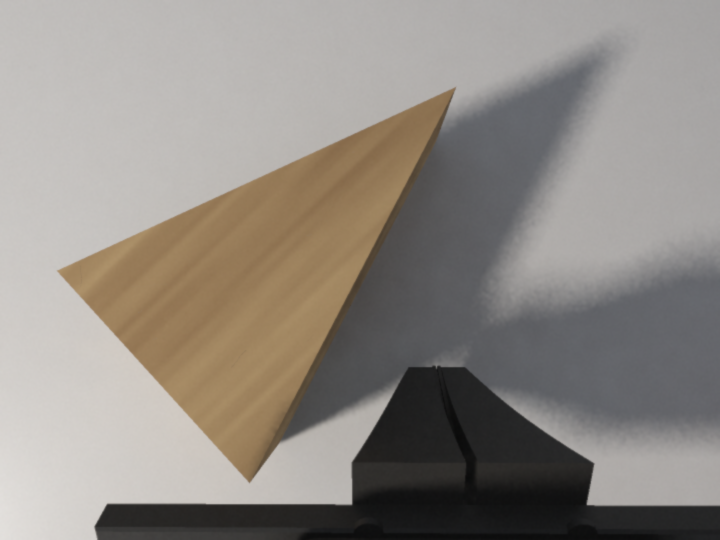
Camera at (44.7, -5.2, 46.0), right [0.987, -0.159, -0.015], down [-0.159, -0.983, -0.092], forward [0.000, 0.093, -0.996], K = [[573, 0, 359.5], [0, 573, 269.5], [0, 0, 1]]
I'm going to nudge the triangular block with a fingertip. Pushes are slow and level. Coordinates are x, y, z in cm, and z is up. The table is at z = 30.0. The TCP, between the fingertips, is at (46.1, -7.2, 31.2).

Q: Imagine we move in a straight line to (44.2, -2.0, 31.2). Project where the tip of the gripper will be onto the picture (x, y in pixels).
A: (331, 204)

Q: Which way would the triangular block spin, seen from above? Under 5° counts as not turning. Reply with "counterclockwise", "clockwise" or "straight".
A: counterclockwise
